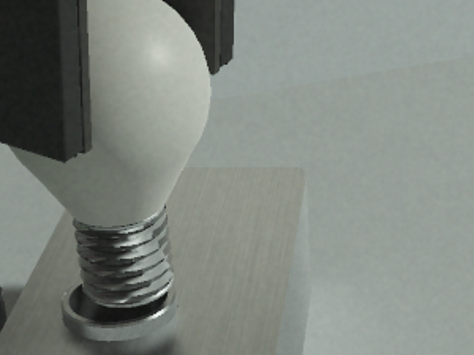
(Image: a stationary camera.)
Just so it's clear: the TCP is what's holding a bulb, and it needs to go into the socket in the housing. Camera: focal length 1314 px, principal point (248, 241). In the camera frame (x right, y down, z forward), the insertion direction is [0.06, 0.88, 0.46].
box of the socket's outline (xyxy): [68, 272, 167, 321]
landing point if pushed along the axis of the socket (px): (130, 300)
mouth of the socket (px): (118, 296)
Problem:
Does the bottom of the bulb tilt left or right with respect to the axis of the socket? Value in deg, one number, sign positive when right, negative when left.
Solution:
1
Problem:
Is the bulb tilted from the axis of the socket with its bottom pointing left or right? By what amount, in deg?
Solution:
right, 1°
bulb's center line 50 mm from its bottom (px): (93, 25)
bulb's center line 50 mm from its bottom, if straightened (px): (99, 19)
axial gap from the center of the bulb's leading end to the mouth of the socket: 3.3 mm
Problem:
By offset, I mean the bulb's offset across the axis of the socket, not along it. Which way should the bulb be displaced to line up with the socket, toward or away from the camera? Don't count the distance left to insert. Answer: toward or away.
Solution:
away
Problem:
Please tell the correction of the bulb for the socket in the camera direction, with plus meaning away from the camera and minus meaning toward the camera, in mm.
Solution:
+2.0 mm
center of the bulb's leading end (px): (129, 284)
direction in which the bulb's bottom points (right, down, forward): [0.07, 0.86, 0.50]
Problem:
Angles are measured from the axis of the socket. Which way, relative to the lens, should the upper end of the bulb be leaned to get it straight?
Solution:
Away from the lens
